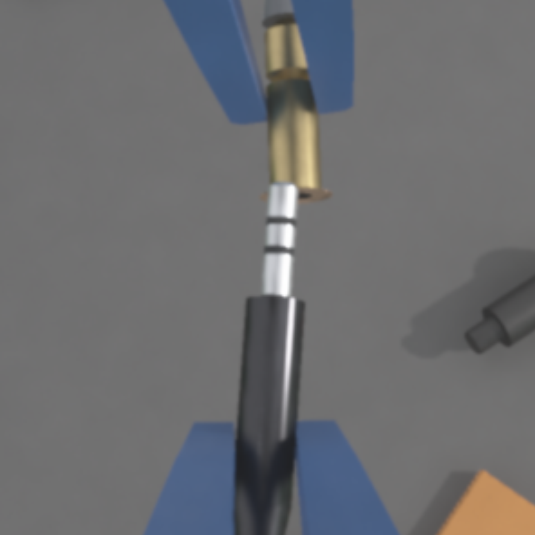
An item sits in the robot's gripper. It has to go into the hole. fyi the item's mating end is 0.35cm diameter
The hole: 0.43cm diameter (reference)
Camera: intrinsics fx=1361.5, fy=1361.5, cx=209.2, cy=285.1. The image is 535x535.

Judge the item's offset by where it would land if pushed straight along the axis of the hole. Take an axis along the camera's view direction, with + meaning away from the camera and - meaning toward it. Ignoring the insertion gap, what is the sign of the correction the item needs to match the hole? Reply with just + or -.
+
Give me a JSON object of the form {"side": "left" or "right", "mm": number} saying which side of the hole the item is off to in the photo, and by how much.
{"side": "left", "mm": 1}
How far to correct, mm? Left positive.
-1 mm
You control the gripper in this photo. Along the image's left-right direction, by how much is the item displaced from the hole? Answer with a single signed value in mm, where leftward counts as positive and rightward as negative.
+1 mm
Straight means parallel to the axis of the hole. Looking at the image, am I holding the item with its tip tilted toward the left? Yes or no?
No
